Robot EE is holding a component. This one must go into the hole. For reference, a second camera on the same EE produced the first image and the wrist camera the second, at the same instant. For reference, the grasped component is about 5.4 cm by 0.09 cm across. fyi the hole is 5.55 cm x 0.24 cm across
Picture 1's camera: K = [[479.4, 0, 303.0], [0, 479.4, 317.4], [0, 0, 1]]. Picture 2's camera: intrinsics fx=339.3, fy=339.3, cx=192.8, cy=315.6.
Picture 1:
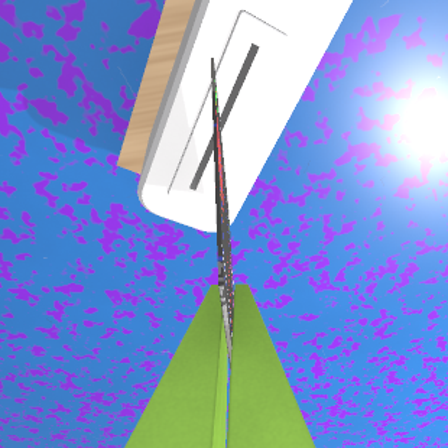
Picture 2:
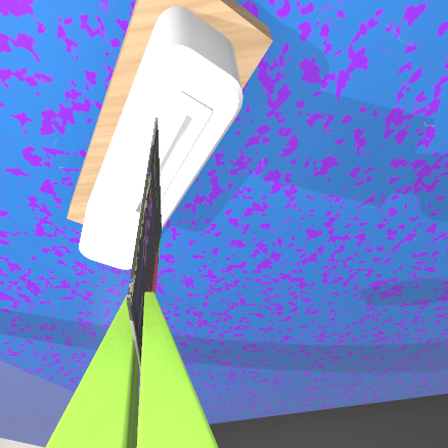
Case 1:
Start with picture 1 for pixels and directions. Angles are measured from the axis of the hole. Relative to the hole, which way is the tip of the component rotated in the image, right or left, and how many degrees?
Left, 2.8 degrees
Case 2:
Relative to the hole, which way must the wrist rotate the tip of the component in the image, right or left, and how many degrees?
Right, 2.8 degrees
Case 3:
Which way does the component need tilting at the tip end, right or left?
Right
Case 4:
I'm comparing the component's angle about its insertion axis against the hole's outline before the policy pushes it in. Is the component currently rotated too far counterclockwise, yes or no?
Yes.
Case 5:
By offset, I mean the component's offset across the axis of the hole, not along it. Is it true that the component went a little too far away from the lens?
Yes
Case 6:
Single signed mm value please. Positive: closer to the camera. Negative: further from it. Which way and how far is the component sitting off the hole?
-1.7
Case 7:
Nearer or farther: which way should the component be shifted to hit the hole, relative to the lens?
Nearer
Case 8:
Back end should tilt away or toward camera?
toward
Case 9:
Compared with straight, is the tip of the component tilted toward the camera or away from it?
The tip is tilted 2.0° toward the camera.
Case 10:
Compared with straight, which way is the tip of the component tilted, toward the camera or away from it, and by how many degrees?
Toward the camera, 2.0°
